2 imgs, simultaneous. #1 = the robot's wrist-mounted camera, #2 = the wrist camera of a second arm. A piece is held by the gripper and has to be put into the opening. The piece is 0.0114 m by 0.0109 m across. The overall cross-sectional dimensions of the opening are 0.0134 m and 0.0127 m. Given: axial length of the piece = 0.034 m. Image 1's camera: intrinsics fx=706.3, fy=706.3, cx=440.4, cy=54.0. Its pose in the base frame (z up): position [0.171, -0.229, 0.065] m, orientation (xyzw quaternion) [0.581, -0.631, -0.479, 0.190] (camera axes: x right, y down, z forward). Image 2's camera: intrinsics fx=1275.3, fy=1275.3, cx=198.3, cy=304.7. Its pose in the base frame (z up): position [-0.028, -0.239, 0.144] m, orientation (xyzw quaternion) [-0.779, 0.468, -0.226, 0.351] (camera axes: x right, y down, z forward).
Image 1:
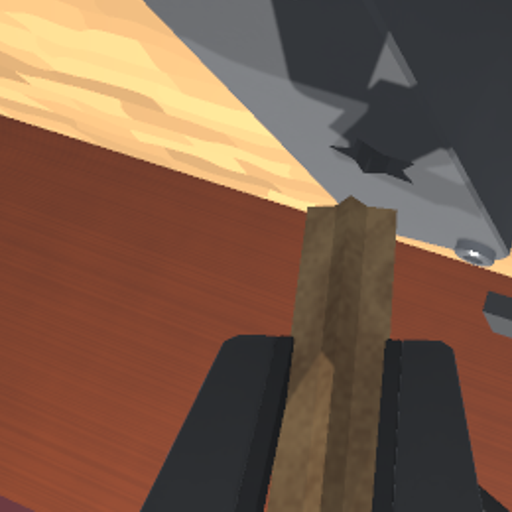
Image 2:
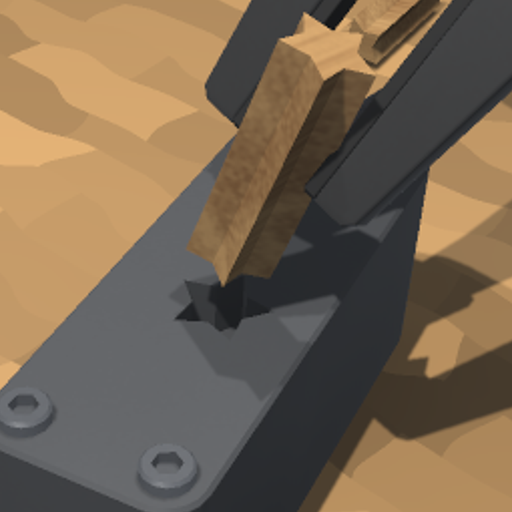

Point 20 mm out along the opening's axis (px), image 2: (226, 180)
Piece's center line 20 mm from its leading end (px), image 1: (337, 381)
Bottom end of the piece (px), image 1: (353, 213)
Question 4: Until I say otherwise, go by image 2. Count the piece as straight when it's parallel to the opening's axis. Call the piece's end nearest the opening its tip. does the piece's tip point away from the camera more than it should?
yes
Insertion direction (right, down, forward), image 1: [0.32, -0.82, 0.47]
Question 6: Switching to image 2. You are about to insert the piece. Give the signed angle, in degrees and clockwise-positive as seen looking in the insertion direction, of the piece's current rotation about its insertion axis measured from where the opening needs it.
+17°
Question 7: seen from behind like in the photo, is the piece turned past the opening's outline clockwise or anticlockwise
clockwise
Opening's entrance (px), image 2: (221, 304)
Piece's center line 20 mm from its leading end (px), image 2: (284, 142)
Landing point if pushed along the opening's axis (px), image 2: (227, 301)
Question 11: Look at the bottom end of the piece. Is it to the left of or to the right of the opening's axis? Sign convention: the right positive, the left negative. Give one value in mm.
+0.8
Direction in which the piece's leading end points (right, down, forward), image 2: [-0.30, 0.63, 0.72]
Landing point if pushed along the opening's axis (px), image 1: (375, 158)
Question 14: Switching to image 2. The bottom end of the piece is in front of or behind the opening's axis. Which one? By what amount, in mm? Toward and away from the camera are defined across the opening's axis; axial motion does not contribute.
0.8 mm behind
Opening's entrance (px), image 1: (375, 161)
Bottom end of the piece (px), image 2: (230, 254)
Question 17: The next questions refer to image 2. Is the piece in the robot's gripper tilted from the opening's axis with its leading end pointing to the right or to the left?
Left
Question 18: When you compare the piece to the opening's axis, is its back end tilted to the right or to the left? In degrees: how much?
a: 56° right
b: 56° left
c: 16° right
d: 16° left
c
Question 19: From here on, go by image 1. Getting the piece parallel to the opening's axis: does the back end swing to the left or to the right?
Left
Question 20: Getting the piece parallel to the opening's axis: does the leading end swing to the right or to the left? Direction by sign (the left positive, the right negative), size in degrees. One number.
-16
